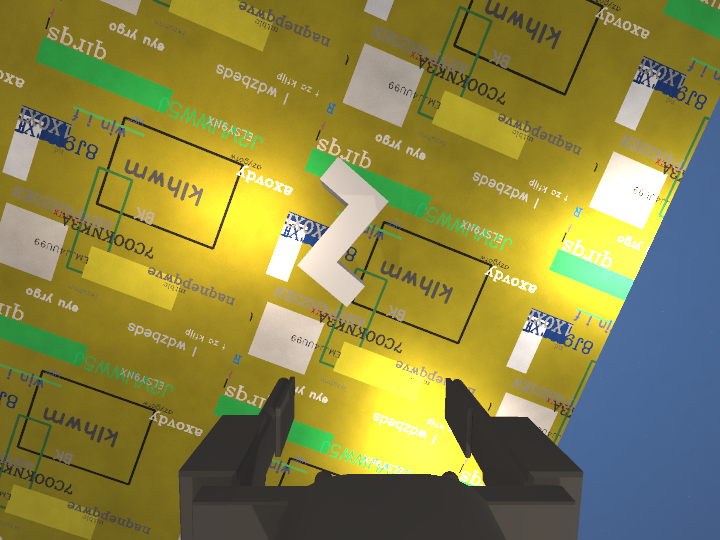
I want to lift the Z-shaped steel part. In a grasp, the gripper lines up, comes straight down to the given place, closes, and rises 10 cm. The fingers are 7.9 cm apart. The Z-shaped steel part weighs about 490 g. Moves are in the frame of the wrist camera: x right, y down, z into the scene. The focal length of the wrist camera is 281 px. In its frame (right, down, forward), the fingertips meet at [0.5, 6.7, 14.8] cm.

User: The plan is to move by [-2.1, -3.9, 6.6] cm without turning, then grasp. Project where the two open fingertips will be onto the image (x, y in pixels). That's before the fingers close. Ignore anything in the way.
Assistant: [287, 306] and [391, 307]

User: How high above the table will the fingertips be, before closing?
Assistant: 0.6 cm

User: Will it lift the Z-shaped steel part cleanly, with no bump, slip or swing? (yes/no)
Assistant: no

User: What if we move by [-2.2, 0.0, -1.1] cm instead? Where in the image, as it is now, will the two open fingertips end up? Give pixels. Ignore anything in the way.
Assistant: [243, 406] and [406, 407]

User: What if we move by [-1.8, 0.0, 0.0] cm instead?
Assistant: [260, 396] and [410, 397]
